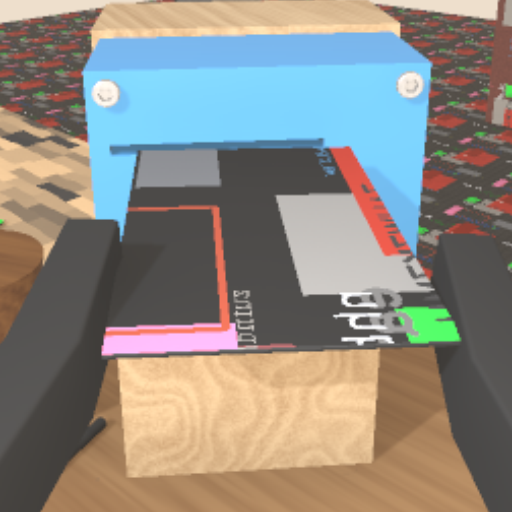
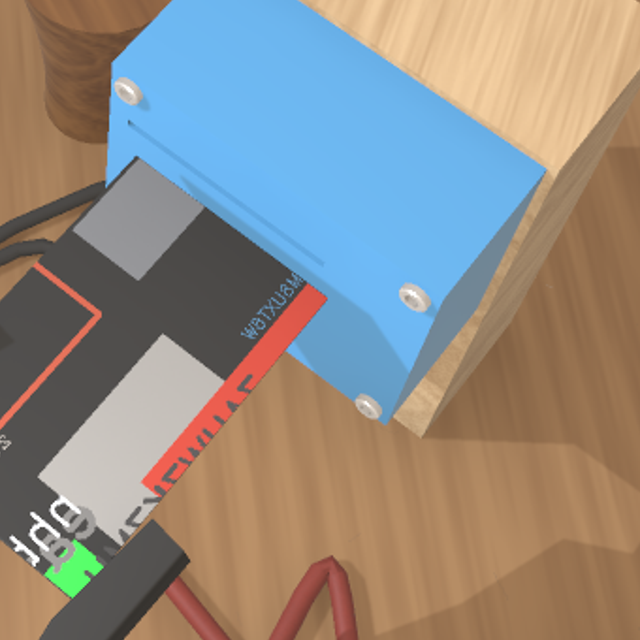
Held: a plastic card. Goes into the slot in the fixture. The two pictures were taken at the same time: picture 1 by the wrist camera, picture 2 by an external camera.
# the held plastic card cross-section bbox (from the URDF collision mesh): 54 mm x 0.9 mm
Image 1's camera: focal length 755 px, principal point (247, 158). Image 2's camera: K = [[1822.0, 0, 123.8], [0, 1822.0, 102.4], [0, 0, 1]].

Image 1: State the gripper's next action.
Shift the plastic card 6.7 mm to the left. Then push it straight in.
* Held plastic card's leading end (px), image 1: (244, 150)
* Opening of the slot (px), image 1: (218, 146)
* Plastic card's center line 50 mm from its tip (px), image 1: (263, 239)
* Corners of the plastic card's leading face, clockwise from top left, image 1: (143, 150), (344, 146), (344, 149), (143, 153)
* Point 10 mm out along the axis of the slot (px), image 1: (219, 160)
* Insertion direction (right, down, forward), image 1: [-0.08, -0.36, 0.93]
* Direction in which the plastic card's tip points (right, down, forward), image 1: [-0.08, -0.36, 0.93]
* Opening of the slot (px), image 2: (223, 192)
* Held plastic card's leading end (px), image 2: (230, 225)
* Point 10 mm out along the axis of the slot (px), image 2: (196, 222)
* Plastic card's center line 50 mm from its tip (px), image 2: (86, 388)
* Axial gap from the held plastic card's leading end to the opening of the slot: 6.2 mm
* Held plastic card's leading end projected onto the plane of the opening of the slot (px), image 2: (247, 206)
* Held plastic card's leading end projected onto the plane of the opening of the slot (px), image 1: (243, 141)
